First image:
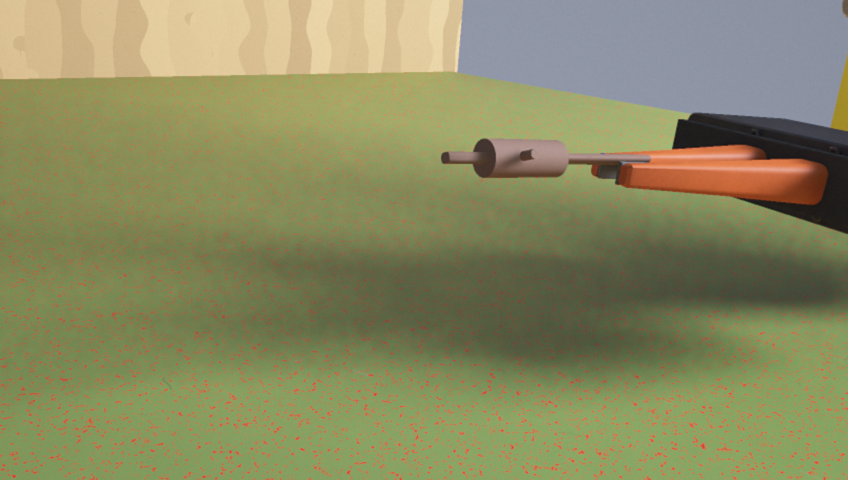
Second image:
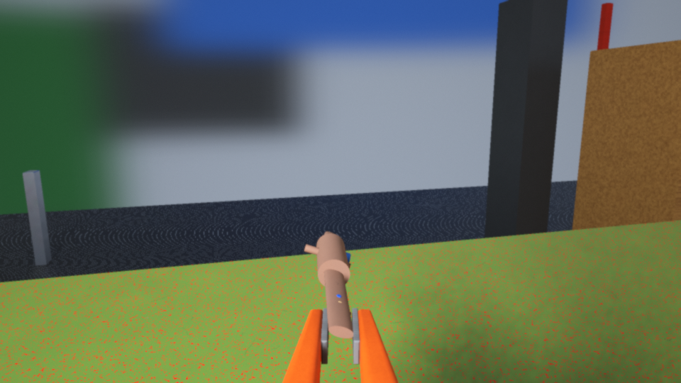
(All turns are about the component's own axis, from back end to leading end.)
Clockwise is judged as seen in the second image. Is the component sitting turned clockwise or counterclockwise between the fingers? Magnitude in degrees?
19° clockwise
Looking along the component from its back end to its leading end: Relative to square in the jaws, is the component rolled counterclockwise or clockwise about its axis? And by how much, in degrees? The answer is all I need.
19° clockwise
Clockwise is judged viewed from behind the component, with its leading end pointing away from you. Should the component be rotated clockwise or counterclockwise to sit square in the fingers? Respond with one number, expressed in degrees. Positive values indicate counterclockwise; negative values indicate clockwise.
19
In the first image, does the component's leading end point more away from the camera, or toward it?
Toward
